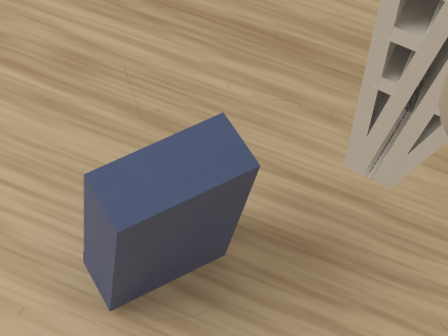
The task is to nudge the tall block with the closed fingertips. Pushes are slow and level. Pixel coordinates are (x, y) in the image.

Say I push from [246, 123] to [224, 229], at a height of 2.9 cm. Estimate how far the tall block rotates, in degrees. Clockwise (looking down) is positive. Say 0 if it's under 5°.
17
